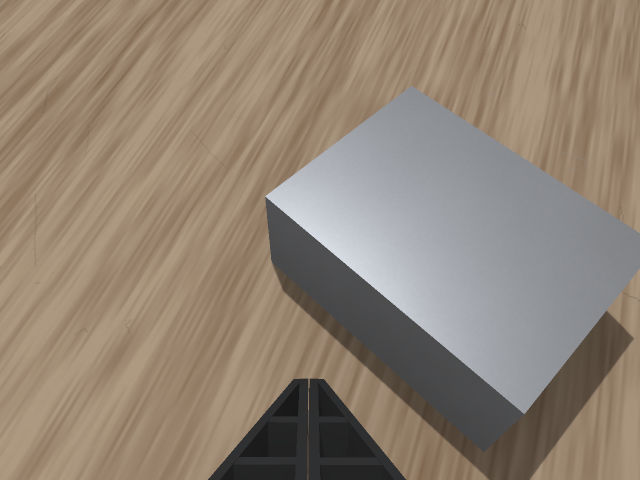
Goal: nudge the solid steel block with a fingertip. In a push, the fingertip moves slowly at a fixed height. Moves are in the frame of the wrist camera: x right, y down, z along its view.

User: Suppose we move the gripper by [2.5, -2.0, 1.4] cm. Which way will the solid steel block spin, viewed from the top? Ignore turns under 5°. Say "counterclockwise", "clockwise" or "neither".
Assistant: neither
